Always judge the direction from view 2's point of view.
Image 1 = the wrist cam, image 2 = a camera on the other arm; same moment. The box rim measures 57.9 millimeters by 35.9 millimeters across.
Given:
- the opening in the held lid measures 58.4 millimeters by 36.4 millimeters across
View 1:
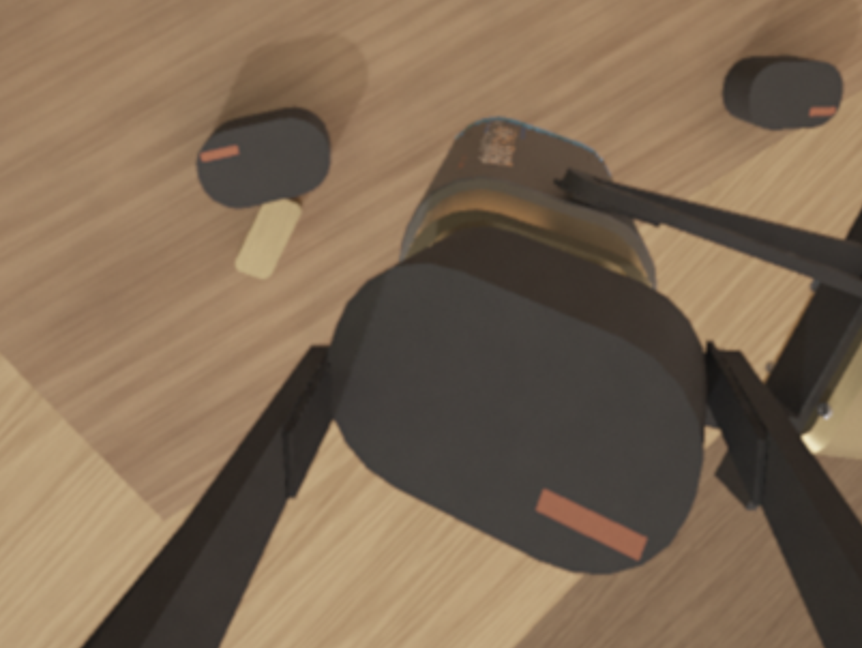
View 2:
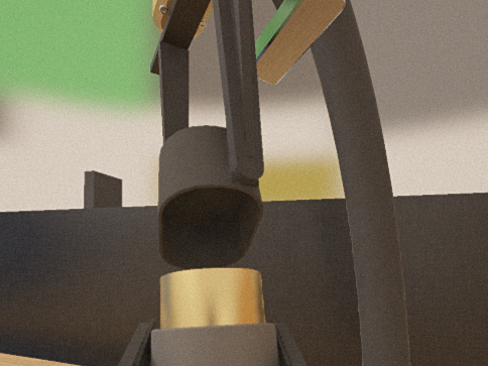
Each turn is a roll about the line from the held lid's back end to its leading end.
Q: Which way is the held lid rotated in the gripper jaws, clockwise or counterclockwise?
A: counterclockwise

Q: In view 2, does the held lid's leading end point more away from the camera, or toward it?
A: toward
